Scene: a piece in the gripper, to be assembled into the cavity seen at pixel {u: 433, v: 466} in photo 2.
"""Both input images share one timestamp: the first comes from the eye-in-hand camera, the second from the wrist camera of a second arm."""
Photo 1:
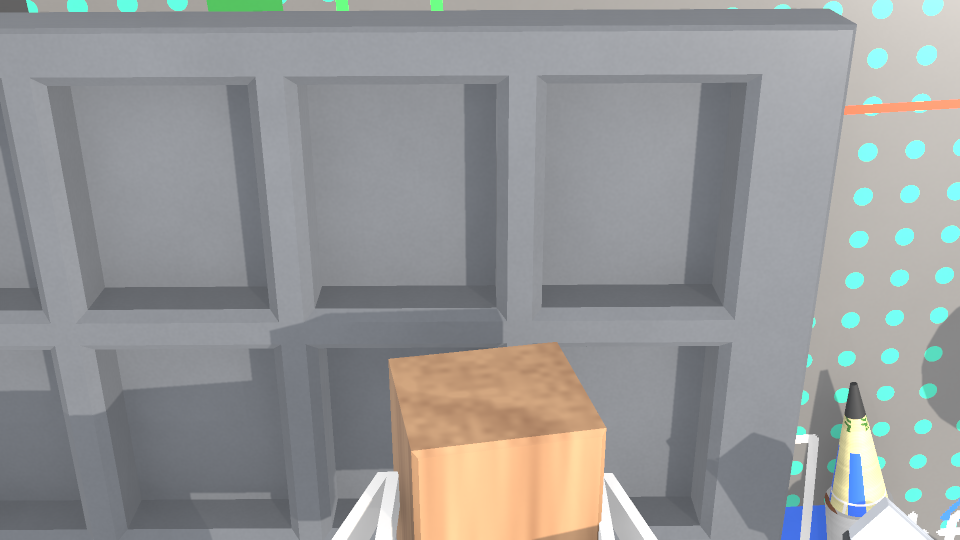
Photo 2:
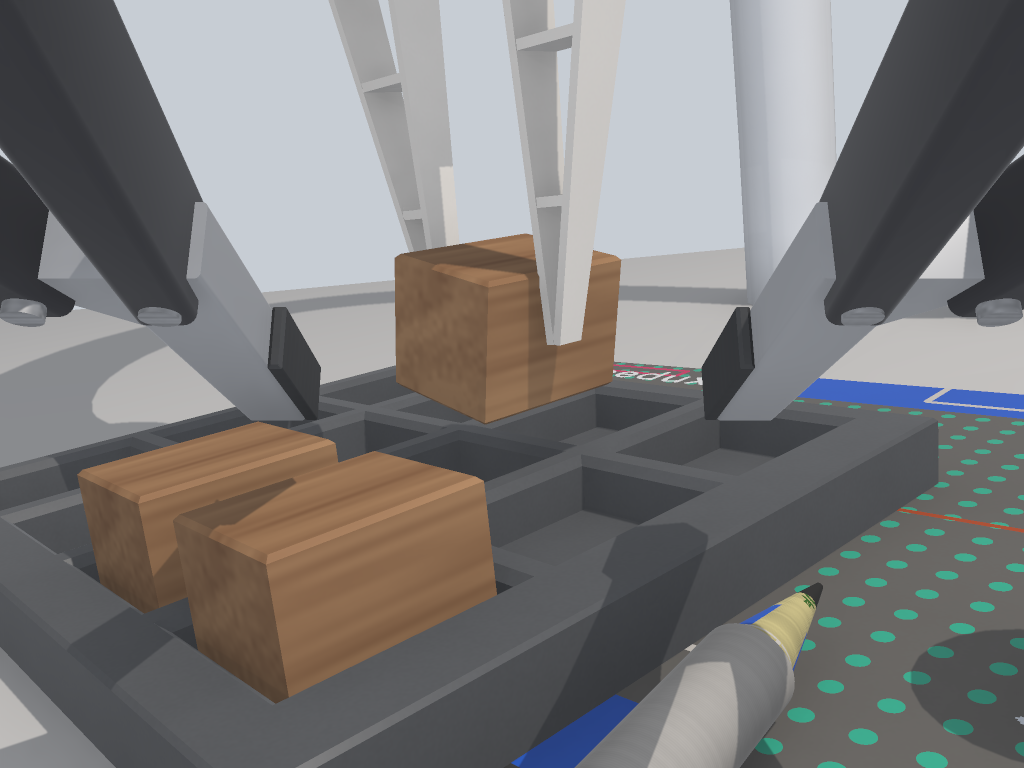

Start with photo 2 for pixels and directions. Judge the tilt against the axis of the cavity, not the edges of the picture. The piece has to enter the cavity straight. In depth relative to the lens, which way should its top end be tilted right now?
Away from the lens
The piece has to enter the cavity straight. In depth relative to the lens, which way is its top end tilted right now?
Toward the lens
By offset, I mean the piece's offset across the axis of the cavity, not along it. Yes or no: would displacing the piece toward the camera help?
No
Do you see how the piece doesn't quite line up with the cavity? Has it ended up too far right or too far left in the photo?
It's ended up too far right.
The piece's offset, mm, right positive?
19 mm
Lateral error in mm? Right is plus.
19 mm
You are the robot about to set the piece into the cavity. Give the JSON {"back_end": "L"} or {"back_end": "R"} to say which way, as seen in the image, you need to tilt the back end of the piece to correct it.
{"back_end": "L"}
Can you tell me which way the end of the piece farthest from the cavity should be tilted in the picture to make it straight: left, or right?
Left
